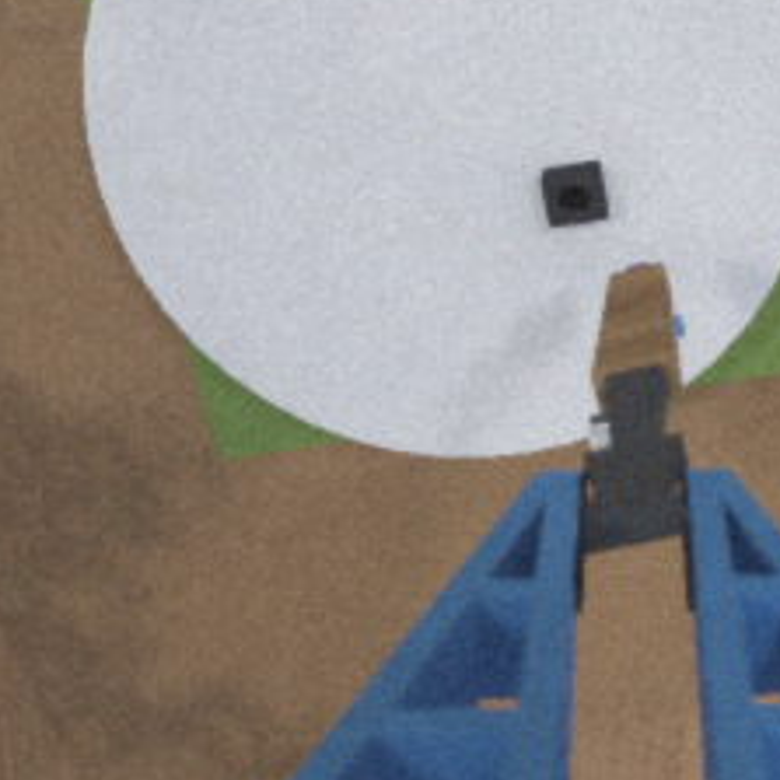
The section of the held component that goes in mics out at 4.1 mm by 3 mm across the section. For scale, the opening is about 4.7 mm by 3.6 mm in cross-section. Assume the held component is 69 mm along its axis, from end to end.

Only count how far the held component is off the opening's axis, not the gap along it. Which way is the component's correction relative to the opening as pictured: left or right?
Left
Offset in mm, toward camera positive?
-2 mm
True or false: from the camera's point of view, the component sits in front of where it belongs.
False
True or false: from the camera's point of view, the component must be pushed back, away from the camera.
False
